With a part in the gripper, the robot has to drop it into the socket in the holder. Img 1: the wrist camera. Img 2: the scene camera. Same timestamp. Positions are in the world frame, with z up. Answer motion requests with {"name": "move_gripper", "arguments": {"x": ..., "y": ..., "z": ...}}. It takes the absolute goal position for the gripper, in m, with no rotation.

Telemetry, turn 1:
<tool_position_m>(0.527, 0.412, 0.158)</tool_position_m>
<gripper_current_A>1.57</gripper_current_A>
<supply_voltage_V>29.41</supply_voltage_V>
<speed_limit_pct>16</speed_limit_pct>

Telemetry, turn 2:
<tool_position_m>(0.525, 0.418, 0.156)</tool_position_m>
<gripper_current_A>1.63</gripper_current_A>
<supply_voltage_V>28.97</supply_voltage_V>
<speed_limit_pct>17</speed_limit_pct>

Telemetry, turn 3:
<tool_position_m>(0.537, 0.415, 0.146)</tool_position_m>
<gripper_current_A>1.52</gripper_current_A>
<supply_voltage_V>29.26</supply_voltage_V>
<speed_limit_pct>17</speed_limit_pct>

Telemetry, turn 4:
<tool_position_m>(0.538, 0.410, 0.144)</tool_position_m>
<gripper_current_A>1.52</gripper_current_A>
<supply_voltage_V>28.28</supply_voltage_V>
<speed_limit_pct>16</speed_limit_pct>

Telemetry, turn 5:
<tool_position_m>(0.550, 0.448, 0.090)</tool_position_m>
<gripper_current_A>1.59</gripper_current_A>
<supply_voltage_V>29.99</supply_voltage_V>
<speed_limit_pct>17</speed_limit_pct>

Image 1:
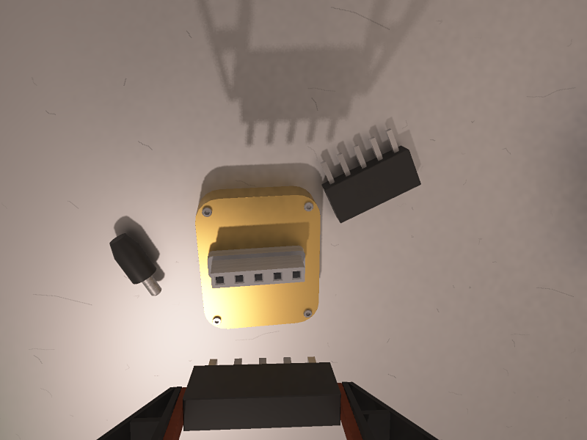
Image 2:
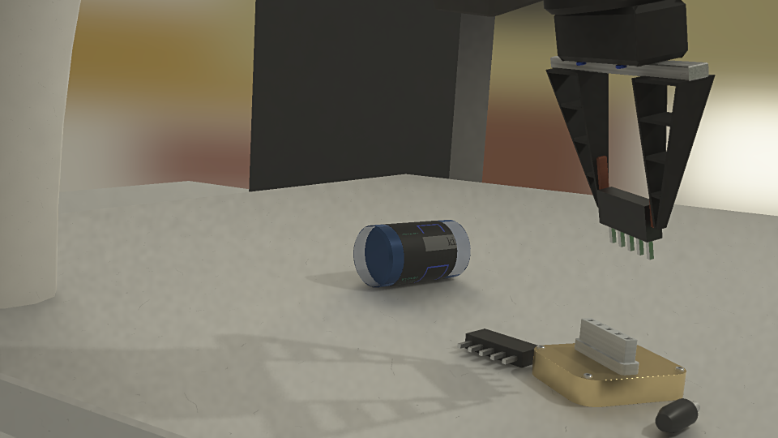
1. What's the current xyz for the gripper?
(0.550, 0.448, 0.090)
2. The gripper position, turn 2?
(0.525, 0.418, 0.156)
